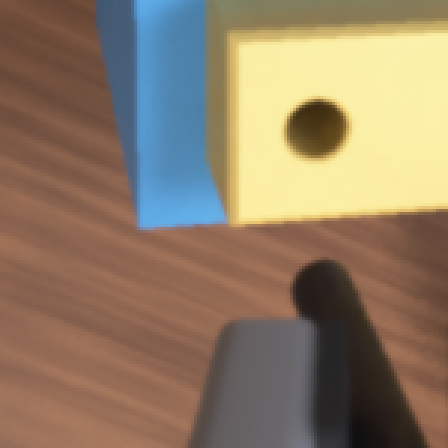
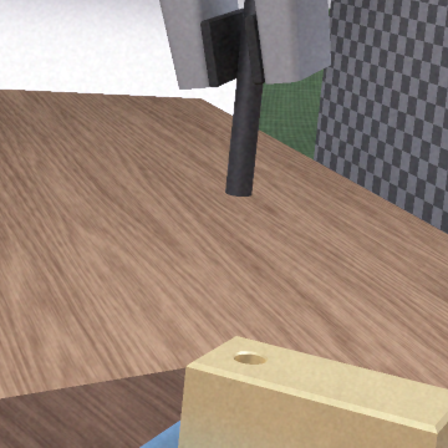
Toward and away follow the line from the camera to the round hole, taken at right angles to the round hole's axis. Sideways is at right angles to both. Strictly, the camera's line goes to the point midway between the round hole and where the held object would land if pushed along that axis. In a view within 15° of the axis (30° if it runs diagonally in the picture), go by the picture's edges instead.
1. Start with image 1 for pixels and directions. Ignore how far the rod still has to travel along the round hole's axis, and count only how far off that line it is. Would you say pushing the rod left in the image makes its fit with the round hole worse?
Yes
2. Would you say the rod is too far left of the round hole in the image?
Yes
